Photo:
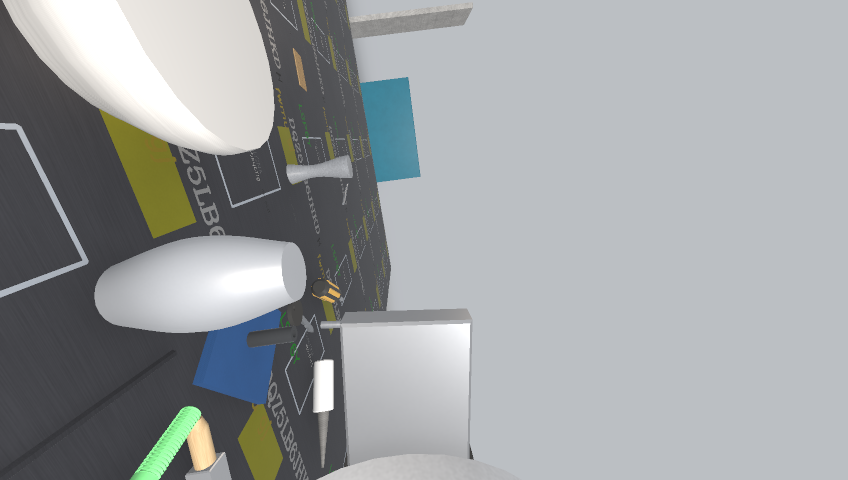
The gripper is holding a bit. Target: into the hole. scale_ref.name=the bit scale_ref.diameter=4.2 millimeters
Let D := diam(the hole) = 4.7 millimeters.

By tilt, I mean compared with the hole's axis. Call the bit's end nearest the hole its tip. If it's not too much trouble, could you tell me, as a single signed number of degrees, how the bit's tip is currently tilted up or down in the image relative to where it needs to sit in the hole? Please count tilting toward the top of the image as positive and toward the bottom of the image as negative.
+6°
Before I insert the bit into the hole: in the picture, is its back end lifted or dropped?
Dropped
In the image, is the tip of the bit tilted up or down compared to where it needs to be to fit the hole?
up
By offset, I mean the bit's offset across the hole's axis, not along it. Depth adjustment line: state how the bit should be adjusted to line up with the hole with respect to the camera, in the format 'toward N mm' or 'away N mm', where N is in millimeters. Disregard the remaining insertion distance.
away 4 mm
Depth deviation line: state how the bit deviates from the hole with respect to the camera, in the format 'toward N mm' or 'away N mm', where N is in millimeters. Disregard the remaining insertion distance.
toward 4 mm
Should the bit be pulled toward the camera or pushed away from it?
pushed
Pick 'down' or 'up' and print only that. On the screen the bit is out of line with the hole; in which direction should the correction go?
down
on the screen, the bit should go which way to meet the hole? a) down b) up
a
